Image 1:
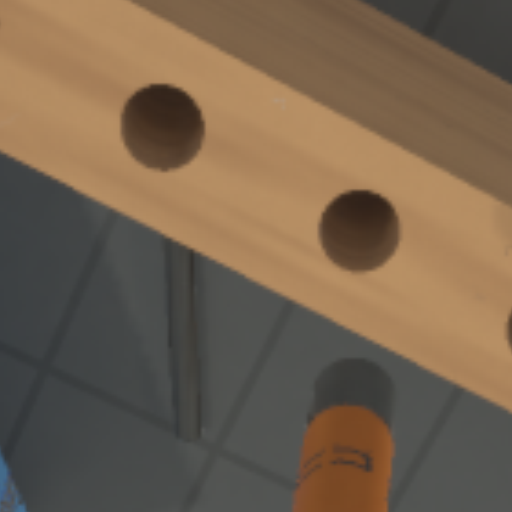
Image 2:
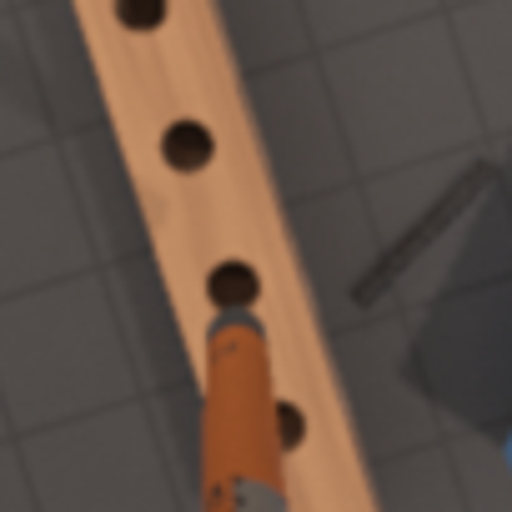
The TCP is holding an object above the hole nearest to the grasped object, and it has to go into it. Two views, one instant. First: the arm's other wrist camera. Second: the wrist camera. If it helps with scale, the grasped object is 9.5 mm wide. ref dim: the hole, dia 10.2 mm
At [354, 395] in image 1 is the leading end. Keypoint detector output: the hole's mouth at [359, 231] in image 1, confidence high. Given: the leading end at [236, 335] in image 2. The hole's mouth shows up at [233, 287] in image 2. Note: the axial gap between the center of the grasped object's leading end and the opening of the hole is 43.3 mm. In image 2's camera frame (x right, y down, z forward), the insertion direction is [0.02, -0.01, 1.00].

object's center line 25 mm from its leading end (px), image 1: [341, 501]
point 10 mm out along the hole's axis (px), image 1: [358, 262]
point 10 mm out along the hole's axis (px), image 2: [232, 298]
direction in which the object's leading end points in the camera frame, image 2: [-0.01, -0.04, 1.00]
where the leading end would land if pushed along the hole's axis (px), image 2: [239, 280]
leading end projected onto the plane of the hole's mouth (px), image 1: [359, 244]
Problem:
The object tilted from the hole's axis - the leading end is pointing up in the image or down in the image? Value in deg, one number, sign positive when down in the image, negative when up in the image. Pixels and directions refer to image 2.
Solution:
-2
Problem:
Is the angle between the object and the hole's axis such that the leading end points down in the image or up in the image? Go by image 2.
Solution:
up
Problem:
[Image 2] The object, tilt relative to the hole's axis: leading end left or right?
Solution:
left
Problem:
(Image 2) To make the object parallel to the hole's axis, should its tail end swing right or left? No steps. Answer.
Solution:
left
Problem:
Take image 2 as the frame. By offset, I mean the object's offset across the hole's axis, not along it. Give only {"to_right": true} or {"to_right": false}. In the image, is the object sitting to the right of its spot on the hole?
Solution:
{"to_right": true}
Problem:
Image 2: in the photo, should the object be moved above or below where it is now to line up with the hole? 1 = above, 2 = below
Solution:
2
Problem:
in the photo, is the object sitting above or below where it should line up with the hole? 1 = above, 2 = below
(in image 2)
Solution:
1
